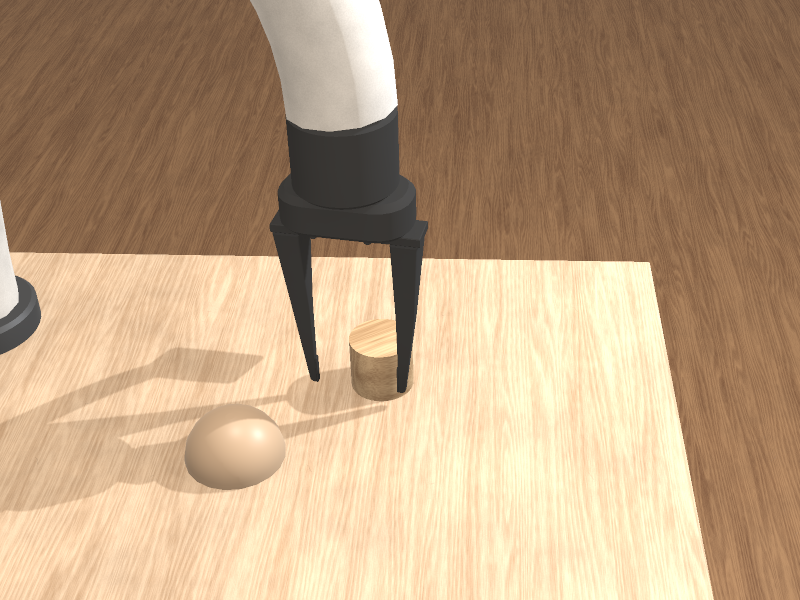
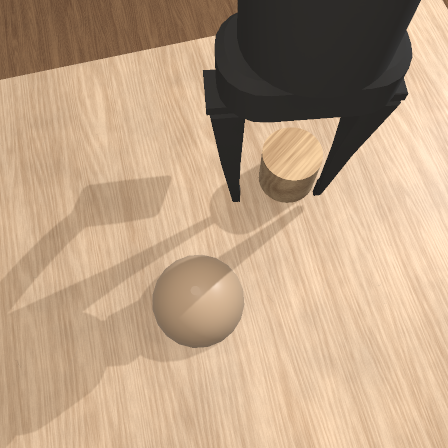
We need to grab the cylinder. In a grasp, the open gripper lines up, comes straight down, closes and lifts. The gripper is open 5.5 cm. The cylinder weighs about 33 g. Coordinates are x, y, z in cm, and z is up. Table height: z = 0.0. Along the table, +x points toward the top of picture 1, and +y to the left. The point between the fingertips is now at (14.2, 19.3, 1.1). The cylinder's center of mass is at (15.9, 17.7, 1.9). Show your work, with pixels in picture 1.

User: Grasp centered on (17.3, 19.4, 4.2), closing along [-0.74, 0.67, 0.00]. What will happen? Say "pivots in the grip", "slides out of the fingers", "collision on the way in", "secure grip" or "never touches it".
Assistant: Open fingertips: (328, 339) and (384, 302)
Their height above the table: 4.2 cm
Way in: clear.
Between the pads: nothing. They close 0.4 cm short of it.
Answer: never touches it
